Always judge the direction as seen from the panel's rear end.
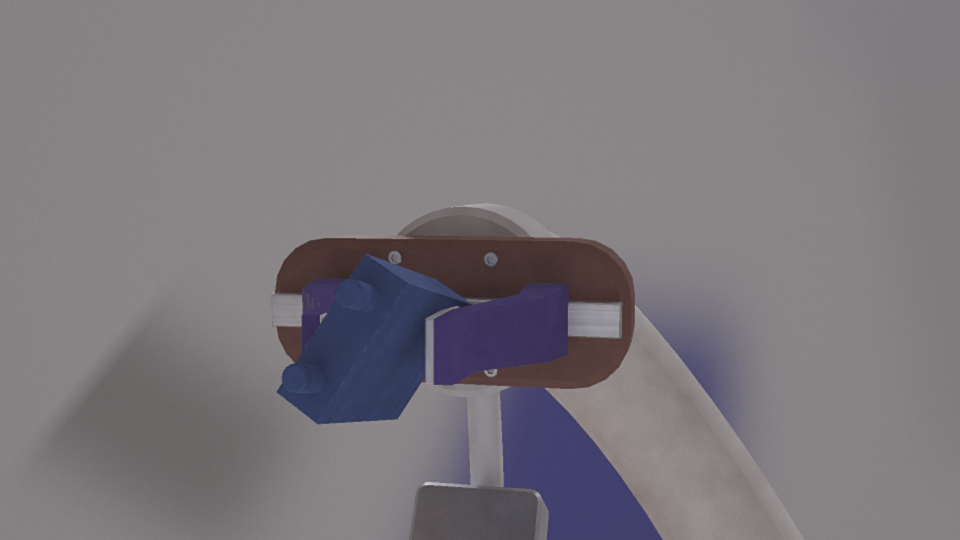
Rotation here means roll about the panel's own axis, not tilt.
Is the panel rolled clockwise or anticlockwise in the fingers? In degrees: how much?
Anticlockwise, 32 degrees
